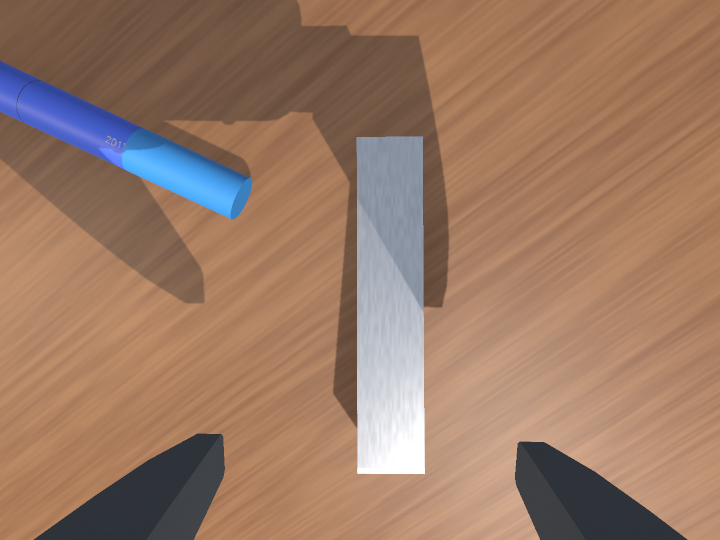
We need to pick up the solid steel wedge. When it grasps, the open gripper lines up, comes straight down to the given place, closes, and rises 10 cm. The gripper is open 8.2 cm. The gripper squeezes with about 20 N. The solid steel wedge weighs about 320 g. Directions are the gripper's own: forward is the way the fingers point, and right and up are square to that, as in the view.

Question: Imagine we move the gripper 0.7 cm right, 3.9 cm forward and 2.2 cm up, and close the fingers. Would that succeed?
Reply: Yes.

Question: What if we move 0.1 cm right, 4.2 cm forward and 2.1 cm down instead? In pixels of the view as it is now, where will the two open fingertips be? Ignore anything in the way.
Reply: [265, 436] and [477, 441]

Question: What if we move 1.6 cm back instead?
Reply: [202, 491] and [537, 500]

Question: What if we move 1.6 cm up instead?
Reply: [221, 401] and [520, 408]

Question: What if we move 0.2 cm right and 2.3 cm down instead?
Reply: [234, 524] and [516, 533]

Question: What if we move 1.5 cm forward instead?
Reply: [240, 425] and [500, 431]

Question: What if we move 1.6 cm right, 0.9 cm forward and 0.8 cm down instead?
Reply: [285, 460] and [556, 467]
